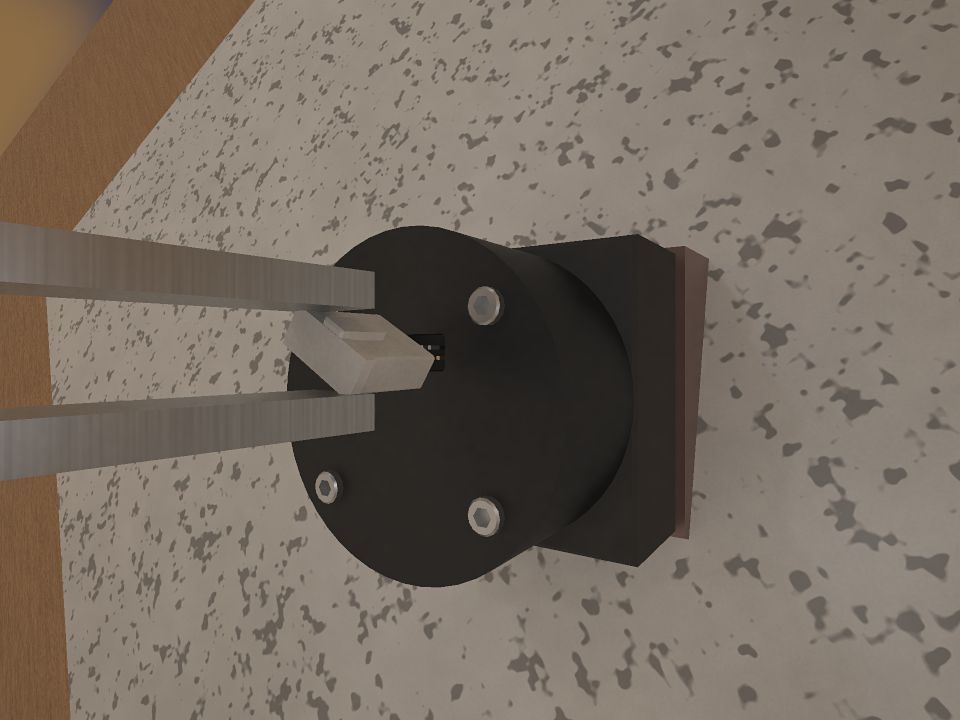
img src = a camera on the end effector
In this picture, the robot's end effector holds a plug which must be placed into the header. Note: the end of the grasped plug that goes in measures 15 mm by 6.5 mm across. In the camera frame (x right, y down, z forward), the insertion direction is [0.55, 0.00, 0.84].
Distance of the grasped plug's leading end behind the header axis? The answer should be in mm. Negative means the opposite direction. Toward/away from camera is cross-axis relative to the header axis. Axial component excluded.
-5.1
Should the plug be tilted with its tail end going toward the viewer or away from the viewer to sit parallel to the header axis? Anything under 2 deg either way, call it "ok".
ok
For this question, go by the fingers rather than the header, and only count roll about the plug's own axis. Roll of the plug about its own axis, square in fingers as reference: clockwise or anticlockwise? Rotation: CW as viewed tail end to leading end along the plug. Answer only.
Clockwise
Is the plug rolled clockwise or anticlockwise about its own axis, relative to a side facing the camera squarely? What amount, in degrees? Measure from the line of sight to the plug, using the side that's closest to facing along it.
Clockwise, 31.2 deg
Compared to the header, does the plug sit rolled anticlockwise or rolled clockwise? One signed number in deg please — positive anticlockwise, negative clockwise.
-31.0
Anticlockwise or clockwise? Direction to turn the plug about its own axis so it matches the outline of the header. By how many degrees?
Anticlockwise, 31.0 deg
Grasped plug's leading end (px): (399, 350)
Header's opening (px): (412, 352)
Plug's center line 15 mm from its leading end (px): (335, 351)
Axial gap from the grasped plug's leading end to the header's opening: 9.6 mm
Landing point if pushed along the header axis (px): (433, 350)
